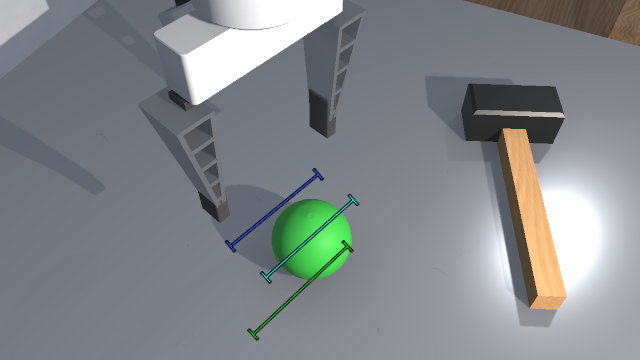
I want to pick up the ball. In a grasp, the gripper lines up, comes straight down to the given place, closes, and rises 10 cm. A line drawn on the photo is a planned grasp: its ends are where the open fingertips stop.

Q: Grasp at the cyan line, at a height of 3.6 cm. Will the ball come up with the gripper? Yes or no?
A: Yes
